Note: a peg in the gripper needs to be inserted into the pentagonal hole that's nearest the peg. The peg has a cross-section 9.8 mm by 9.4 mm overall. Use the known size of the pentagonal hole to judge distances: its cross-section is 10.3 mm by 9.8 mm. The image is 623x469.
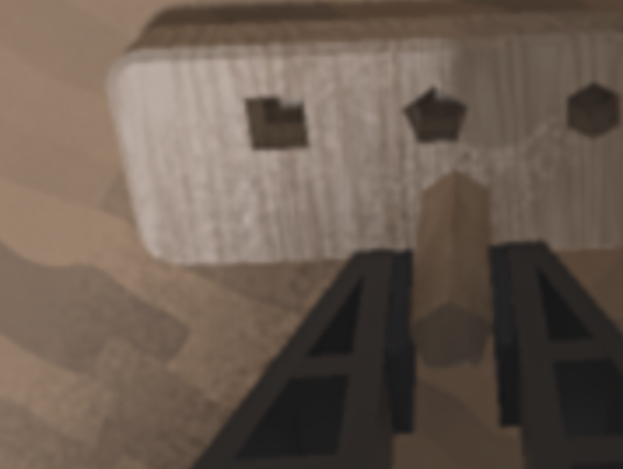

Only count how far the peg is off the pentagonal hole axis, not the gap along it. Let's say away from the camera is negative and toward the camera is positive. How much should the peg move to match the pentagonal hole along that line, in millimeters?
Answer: +5.6 mm

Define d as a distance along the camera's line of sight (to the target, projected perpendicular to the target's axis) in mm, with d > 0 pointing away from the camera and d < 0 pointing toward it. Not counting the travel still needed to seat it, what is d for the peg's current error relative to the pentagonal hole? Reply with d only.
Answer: 5.6

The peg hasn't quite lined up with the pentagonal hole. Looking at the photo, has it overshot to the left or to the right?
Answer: It has overshot to the right.

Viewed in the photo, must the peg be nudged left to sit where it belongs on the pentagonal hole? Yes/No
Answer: Yes
